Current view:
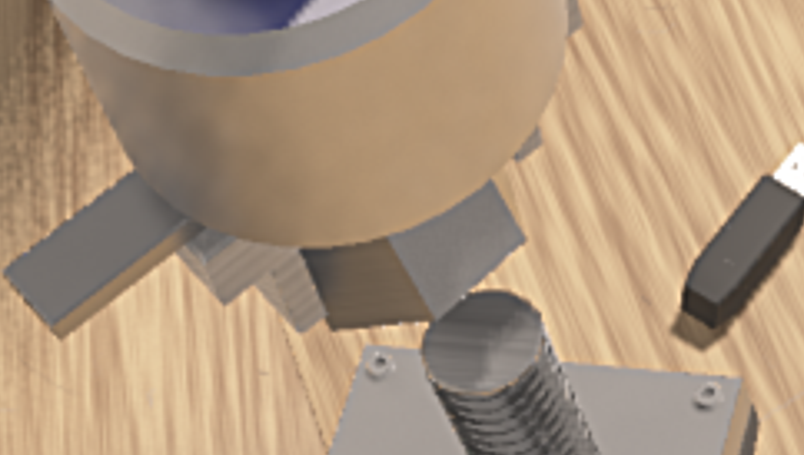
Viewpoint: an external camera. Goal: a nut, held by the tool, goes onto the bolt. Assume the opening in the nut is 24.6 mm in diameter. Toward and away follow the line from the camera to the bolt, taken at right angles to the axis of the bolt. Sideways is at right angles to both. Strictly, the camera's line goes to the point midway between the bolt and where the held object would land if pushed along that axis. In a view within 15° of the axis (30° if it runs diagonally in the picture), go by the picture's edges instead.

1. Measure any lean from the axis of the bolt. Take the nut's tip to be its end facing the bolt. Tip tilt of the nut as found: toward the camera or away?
As found, the tip is tilted 19° toward the camera.
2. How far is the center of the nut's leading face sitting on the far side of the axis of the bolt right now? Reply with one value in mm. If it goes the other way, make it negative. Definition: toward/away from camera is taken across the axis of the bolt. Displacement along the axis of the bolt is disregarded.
+9
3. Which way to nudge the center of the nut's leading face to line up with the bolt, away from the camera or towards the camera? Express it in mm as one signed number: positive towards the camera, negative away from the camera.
+9
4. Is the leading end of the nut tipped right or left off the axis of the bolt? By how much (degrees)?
Right, 5°
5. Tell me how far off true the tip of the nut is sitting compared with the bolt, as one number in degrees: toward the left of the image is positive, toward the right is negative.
-5°
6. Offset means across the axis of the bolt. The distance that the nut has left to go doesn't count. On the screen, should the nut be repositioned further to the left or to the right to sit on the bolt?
It should be repositioned further to the right.
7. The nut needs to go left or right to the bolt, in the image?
Right
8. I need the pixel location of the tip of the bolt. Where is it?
(480, 338)
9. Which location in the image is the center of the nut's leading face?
(422, 253)
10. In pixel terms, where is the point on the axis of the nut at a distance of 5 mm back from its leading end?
(410, 233)
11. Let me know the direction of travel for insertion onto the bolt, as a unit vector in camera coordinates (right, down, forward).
[0.24, 0.56, 0.79]
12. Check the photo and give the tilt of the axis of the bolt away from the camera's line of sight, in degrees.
38°
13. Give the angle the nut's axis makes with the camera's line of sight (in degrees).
58°
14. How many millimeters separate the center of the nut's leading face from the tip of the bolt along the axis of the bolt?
18 mm
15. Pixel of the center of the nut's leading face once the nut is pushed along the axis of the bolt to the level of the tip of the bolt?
(448, 311)
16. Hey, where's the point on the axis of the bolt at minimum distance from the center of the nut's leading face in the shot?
(454, 281)
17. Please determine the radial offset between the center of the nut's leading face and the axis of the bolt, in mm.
9 mm
